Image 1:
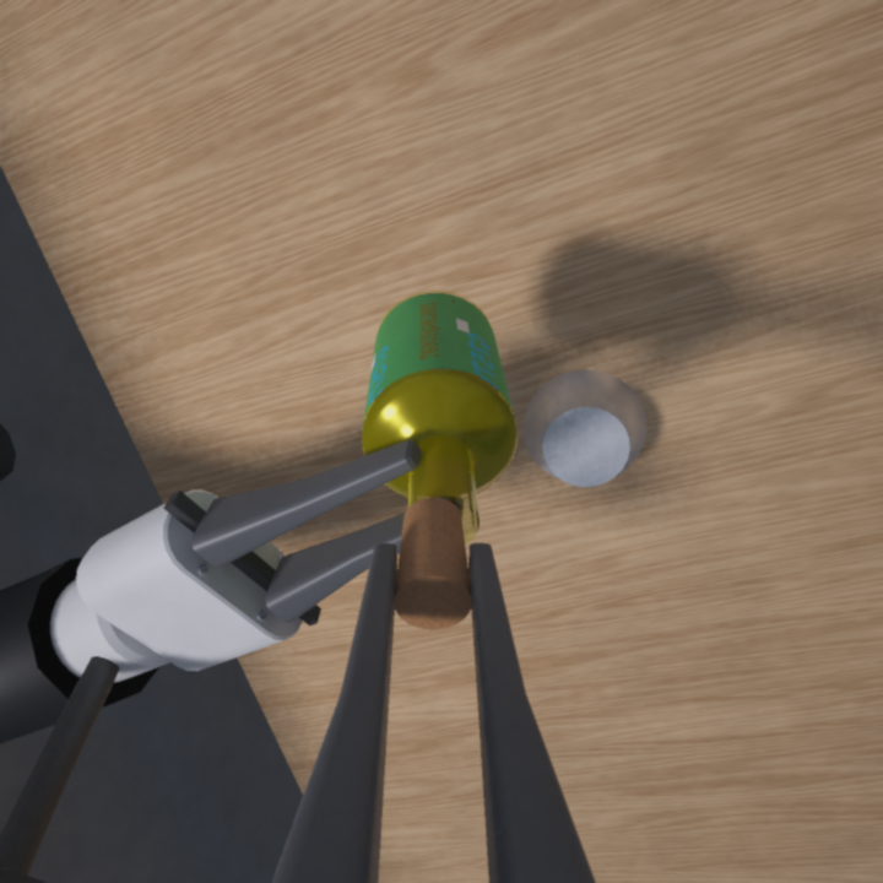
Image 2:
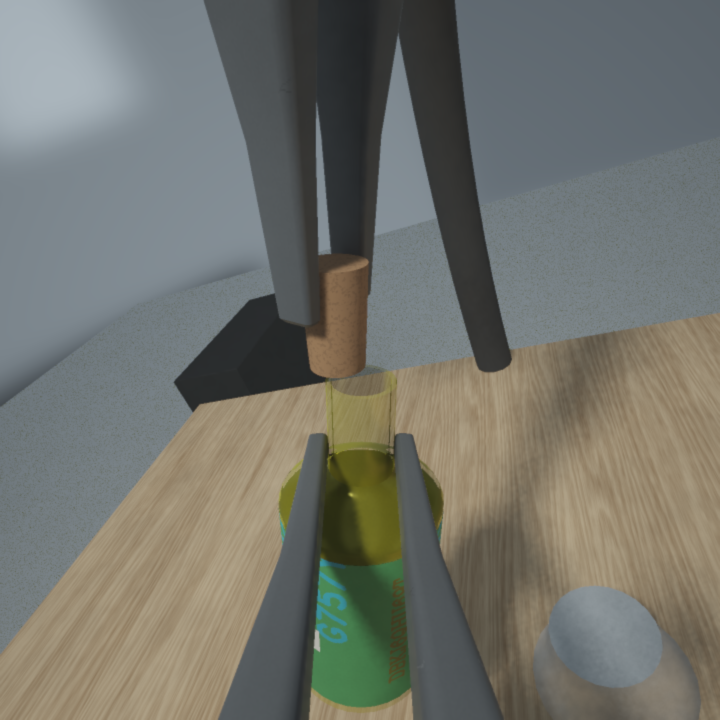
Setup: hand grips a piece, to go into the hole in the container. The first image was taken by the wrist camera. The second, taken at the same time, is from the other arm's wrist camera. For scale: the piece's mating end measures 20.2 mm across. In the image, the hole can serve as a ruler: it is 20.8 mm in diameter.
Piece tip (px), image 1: (432, 520)
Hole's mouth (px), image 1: (443, 524)
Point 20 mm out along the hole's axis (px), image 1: (445, 567)
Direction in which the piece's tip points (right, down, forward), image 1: [-0.02, -0.55, 0.83]
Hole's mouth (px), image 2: (361, 380)
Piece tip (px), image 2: (337, 364)
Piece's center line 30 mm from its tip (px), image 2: (333, 277)
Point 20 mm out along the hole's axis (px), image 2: (361, 326)
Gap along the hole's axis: 5.7 mm
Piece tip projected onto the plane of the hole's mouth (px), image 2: (338, 379)
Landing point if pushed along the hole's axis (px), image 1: (432, 508)
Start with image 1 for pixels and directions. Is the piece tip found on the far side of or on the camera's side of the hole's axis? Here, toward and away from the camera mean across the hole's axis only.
Camera's side
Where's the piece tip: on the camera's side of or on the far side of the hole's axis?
Camera's side
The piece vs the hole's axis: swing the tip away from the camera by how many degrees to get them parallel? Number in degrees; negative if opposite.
-1
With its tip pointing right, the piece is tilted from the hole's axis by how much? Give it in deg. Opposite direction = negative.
1
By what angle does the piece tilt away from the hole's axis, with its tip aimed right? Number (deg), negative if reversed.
1
